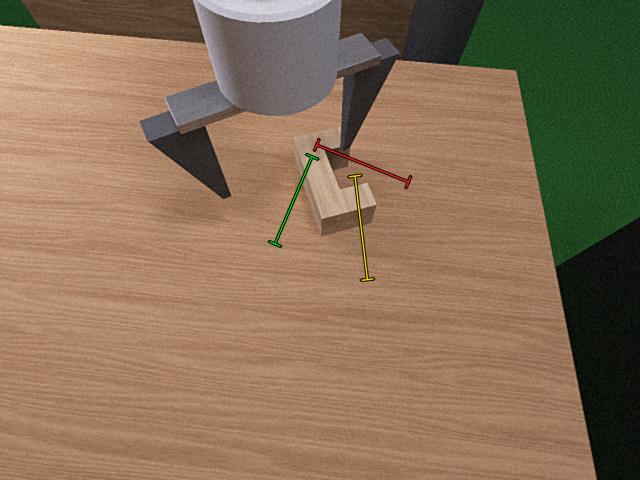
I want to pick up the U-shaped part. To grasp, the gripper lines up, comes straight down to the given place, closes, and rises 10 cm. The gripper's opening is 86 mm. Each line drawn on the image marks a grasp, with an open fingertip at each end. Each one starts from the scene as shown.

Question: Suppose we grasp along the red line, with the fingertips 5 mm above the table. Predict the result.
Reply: A finger catches its edge, and pushes it aside.

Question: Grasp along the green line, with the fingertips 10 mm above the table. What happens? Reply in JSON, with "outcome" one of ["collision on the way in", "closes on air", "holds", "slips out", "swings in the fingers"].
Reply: {"outcome": "collision on the way in"}
